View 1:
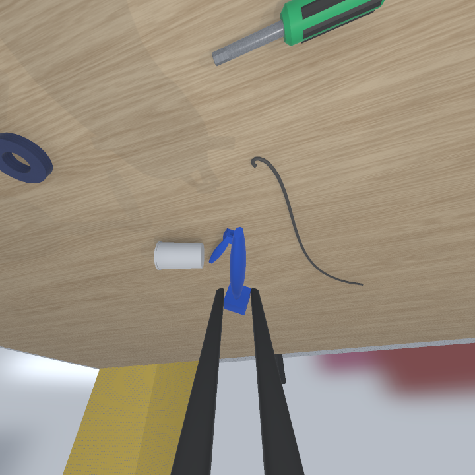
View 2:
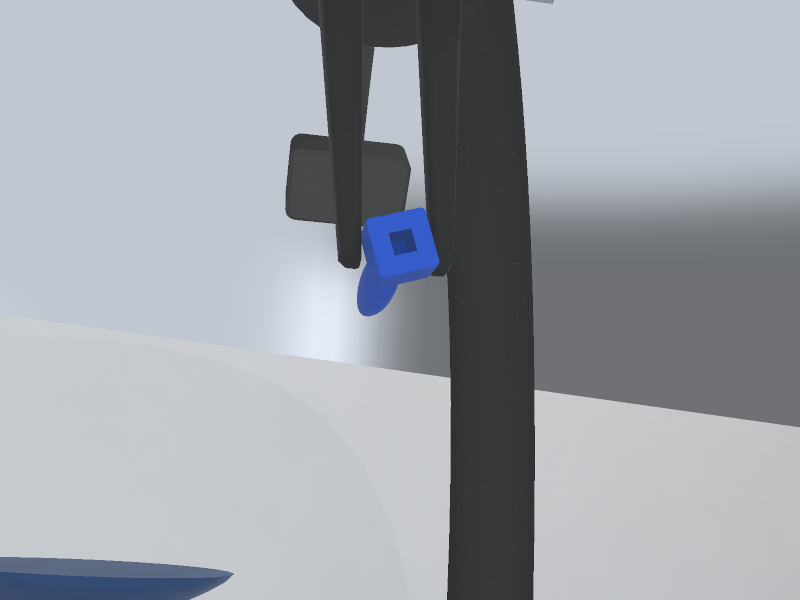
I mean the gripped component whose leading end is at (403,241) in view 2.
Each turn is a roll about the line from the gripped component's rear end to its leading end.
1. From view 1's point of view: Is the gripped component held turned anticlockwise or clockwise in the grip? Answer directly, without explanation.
clockwise
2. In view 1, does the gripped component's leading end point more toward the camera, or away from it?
away
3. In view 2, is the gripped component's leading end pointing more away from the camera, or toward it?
toward
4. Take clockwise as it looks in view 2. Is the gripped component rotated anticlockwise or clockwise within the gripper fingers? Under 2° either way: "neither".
anticlockwise
